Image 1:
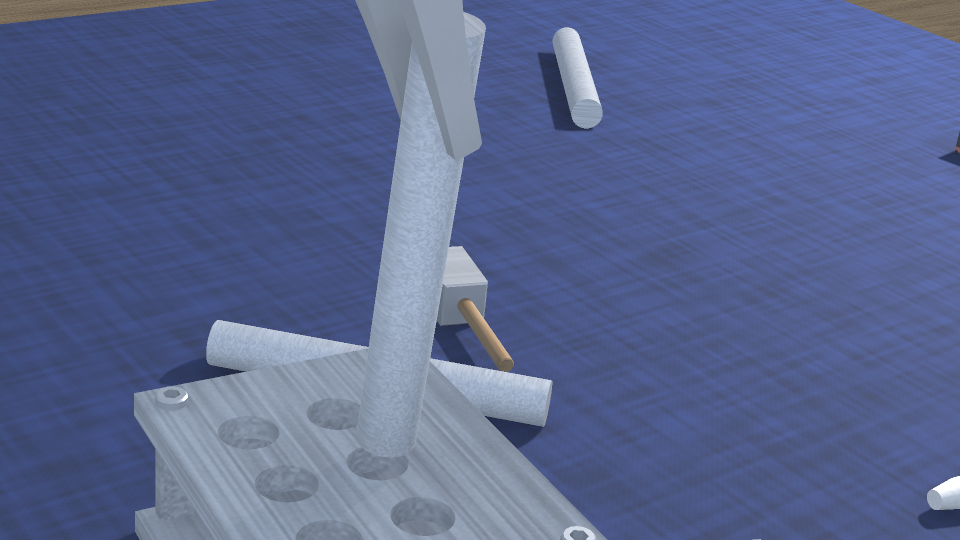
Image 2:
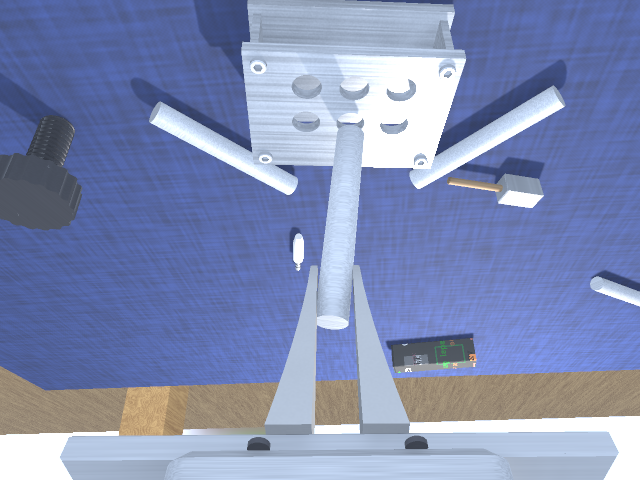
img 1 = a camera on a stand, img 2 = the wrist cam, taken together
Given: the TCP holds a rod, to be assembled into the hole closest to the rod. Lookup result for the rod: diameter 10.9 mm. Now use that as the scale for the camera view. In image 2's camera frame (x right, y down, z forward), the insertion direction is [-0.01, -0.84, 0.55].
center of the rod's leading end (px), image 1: (386, 438)
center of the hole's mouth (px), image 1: (377, 462)
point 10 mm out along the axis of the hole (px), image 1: (381, 415)
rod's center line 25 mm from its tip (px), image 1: (403, 324)
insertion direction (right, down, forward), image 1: [-0.10, 0.89, 0.45]
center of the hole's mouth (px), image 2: (350, 123)
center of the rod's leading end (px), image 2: (350, 134)
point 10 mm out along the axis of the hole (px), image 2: (351, 141)
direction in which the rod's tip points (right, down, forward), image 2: [0.10, -0.84, 0.54]
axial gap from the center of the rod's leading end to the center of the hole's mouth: 4.8 mm
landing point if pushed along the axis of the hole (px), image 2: (350, 125)
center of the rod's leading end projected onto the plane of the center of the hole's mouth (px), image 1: (384, 460)
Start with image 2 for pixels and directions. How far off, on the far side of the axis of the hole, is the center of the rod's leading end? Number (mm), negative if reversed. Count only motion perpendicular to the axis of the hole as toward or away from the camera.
+1.4
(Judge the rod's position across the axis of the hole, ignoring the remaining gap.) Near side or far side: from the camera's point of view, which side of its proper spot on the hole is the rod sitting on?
Far side
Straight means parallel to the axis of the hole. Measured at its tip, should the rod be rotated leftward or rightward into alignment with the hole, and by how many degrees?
Leftward, 6°
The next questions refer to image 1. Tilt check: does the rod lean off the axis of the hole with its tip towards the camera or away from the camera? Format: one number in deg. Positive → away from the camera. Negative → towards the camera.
+5
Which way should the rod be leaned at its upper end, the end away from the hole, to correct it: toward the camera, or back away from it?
Back away from it
